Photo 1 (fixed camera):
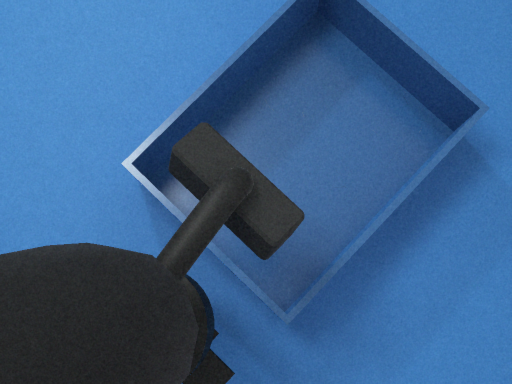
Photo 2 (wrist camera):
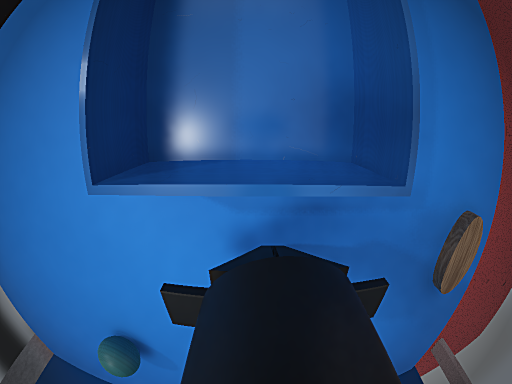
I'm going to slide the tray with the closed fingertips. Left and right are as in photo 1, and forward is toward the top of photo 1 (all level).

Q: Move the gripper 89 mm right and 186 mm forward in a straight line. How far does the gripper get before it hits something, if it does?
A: About 31 mm
